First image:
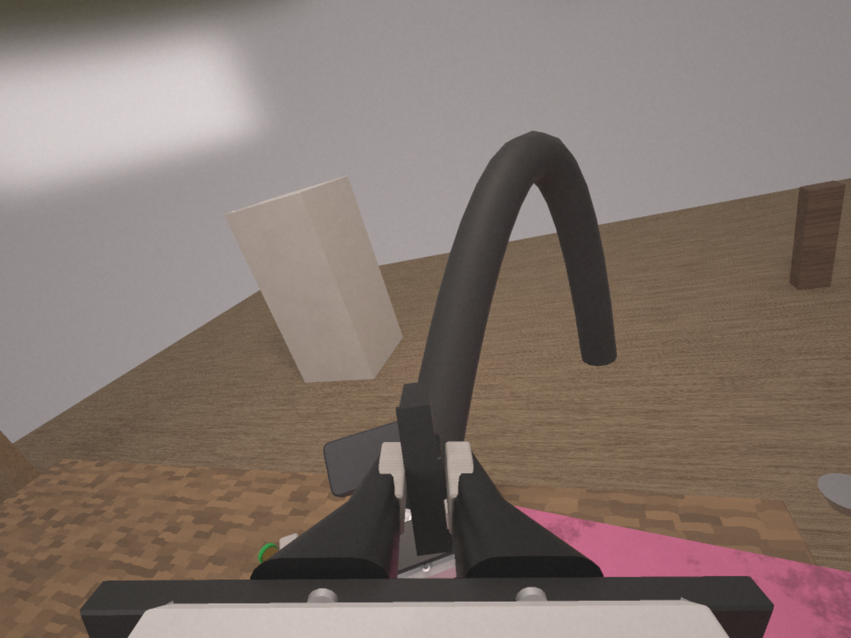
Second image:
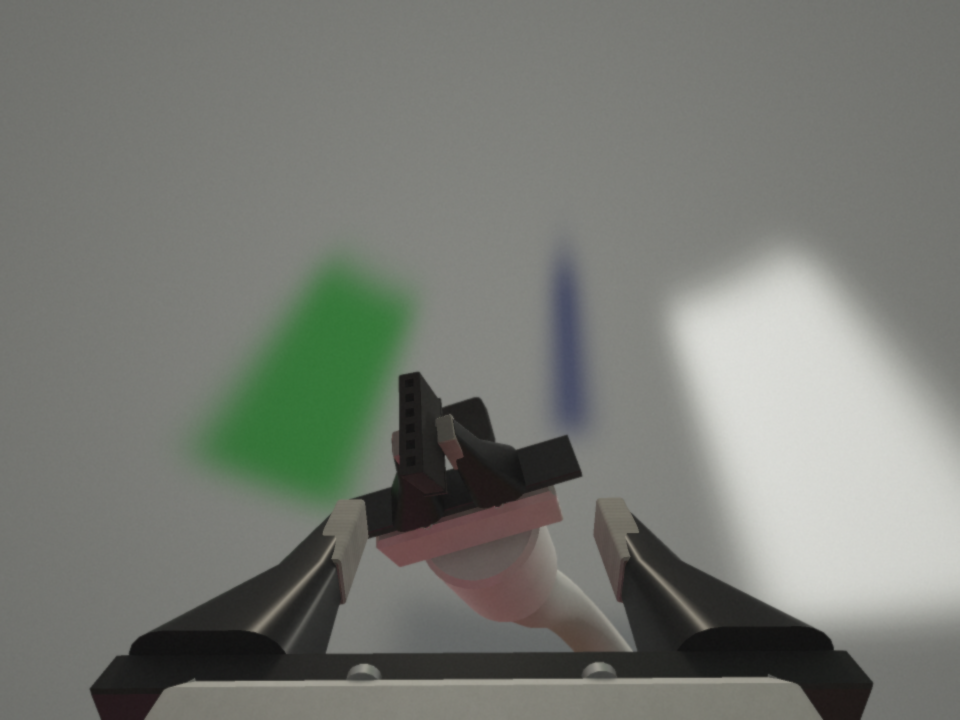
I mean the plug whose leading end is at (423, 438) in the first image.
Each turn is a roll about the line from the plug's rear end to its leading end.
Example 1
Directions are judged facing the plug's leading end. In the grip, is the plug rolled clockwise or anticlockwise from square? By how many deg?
7.4° clockwise

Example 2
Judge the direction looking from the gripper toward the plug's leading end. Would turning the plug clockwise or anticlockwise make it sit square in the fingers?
Clockwise

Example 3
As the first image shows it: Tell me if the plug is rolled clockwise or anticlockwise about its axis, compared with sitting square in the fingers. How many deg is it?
7.4° anticlockwise
